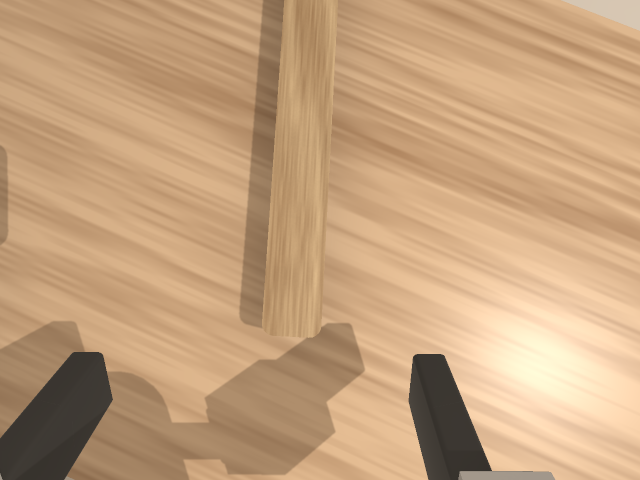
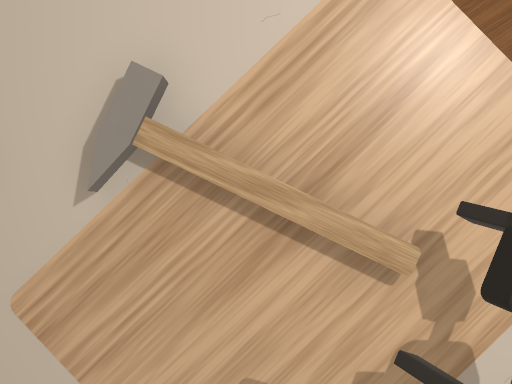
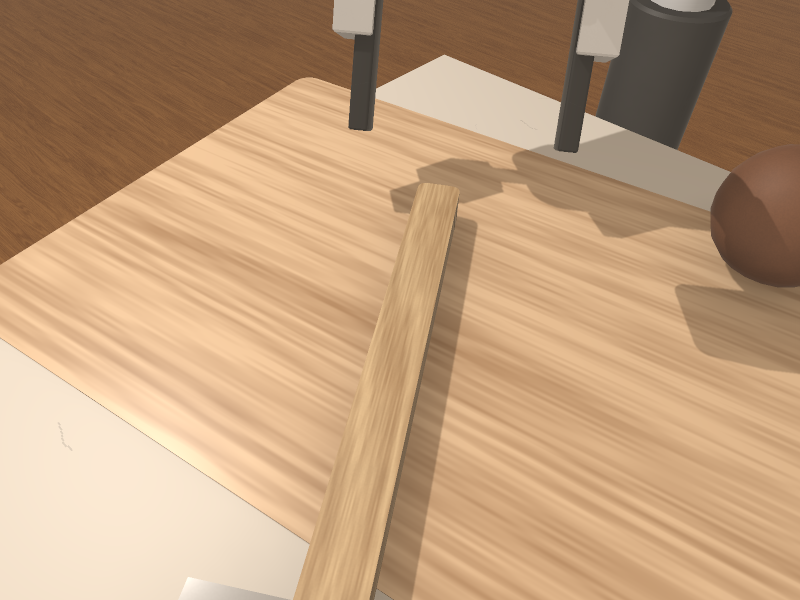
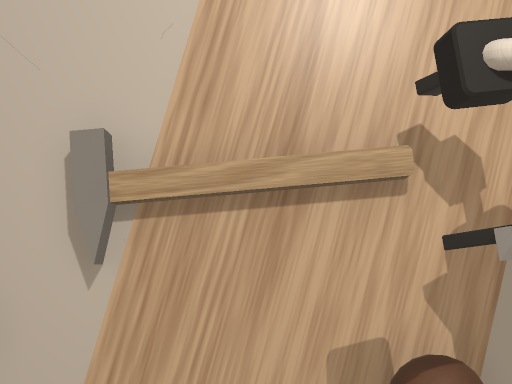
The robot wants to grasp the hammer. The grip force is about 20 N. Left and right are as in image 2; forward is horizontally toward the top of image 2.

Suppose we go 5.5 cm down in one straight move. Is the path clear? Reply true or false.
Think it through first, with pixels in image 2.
Path of the gripper's tip: [436, 285] to [413, 275]
Height above the table: 4.2 cm to -1.3 cm
After 3.8 cm, a finger hits the table at [453, 219].
Answer: false
